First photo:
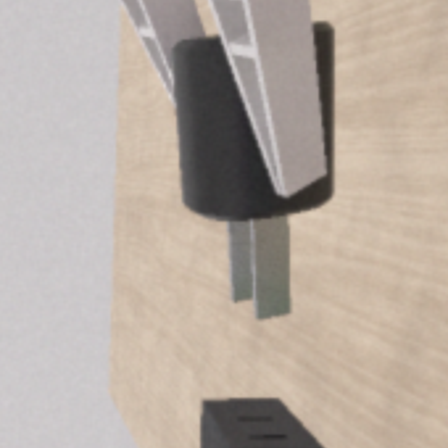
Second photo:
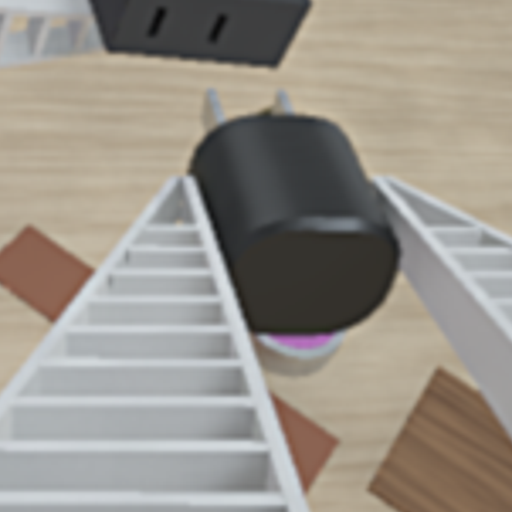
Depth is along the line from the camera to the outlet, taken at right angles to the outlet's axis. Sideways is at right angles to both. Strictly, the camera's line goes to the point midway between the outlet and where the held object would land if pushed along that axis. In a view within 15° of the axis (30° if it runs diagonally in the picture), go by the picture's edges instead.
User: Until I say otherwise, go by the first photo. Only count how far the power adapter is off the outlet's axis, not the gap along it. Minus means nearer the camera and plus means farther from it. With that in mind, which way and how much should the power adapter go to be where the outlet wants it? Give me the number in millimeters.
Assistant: -3.7 mm

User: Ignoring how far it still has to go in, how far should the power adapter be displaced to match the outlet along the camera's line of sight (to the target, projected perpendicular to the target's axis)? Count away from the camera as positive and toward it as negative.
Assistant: -3.7 mm

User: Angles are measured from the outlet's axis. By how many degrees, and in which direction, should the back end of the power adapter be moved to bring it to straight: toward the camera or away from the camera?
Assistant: 9.5°, away from the camera

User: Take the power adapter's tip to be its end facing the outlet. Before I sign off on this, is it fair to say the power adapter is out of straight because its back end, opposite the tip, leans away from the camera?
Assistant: No

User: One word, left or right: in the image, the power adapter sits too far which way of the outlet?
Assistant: left

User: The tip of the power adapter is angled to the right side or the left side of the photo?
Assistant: It is angled to the right side.

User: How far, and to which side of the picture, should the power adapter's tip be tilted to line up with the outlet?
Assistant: 4.9° to the left
